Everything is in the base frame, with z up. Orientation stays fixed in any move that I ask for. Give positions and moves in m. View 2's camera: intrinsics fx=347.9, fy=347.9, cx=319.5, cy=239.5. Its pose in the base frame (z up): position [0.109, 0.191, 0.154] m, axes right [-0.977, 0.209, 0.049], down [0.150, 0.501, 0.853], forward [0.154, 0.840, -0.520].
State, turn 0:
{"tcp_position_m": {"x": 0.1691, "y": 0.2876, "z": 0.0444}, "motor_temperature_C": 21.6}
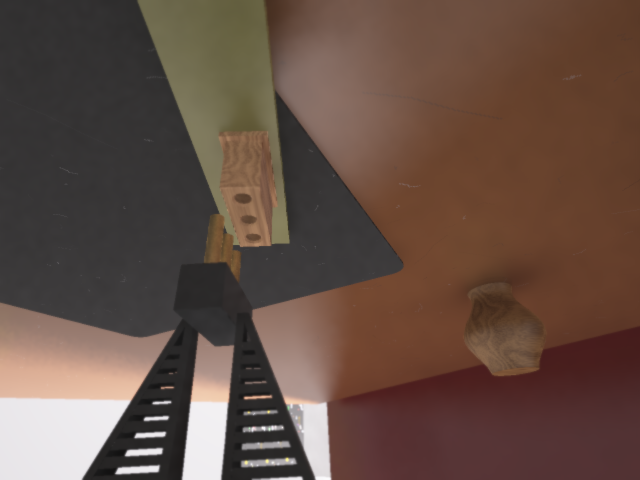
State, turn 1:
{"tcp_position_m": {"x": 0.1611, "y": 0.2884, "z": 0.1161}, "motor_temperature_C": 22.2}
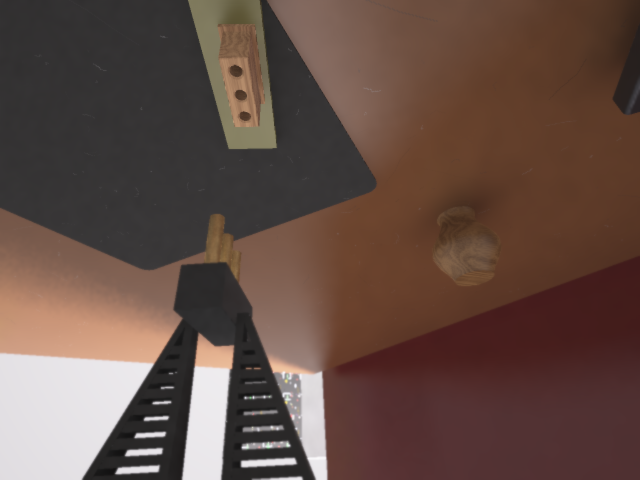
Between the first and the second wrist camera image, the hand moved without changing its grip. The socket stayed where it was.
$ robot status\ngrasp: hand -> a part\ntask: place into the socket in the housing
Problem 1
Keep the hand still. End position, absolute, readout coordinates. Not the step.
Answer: {"x": 0.1611, "y": 0.2884, "z": 0.1161}
